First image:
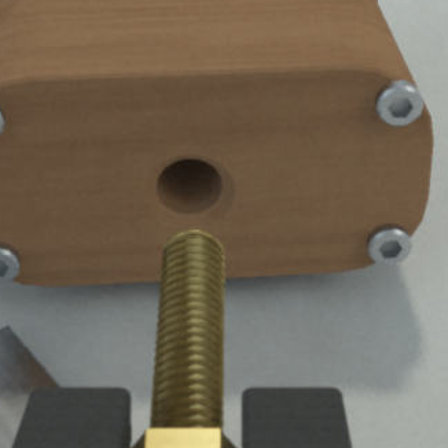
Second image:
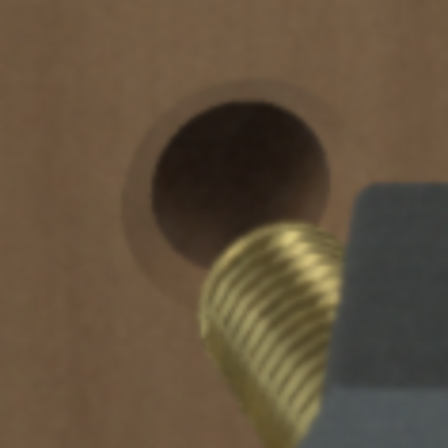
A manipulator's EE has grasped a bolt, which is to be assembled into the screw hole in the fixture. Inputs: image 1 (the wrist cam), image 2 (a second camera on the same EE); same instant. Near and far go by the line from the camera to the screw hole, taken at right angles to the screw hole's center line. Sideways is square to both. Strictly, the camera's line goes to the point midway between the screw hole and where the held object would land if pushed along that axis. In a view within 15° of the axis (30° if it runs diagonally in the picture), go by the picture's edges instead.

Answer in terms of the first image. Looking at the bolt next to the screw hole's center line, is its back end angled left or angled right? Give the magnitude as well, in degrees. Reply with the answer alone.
Left, 4 deg

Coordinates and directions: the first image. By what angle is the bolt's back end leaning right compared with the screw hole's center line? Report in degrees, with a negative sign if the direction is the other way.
-4

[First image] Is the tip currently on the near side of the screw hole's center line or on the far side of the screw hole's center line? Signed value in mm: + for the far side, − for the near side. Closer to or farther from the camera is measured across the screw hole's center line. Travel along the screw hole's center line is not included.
-0.4

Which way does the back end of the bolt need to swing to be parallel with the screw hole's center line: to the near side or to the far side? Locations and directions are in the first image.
Near side

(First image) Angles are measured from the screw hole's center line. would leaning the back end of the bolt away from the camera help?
no
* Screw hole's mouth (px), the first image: (189, 193)
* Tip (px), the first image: (193, 251)
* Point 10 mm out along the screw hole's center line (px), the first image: (192, 237)
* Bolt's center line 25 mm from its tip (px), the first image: (186, 419)
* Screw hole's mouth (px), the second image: (245, 198)
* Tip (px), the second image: (278, 299)
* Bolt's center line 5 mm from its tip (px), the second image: (310, 346)
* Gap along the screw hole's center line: 13.5 mm
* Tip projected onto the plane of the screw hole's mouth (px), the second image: (237, 199)
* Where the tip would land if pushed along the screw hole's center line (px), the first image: (189, 190)
